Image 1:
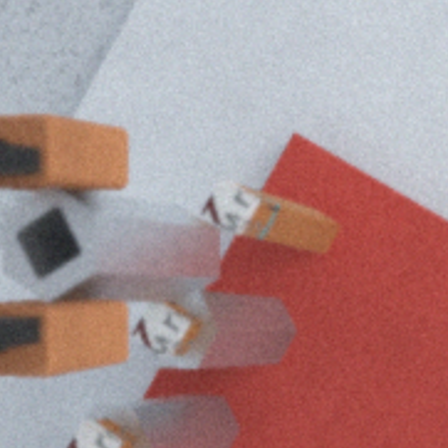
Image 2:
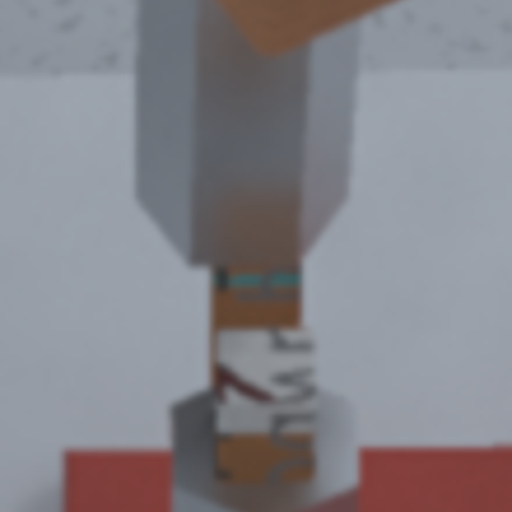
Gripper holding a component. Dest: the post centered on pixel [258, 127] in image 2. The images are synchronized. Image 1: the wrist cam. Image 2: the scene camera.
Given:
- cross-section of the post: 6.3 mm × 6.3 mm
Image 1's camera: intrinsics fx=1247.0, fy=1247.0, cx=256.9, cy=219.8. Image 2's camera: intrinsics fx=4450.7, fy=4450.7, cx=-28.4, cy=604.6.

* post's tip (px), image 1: [226, 205]
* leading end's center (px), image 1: [182, 253]
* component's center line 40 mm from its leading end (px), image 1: [54, 243]
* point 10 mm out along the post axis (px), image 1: [202, 198]
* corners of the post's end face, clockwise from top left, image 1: [220, 177], [254, 197], [233, 234], [200, 213]
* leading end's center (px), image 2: [241, 200]
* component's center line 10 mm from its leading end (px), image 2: [245, 95]
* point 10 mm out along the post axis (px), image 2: [260, 20]
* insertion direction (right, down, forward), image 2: [0.04, 0.62, 0.78]
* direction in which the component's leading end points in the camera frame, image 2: [0.02, 0.60, 0.80]
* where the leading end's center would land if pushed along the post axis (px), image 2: [240, 228]
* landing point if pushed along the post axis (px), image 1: [189, 255]
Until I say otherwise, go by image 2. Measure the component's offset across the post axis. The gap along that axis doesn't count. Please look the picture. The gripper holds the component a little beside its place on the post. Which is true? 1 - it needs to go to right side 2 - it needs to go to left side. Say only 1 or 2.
1
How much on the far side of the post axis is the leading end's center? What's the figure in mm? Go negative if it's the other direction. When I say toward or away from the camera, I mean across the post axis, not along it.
-9.5
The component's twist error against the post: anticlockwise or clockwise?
The twist error is clockwise.
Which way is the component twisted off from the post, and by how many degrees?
Clockwise, 29.6°
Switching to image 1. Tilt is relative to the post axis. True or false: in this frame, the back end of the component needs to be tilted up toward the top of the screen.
True
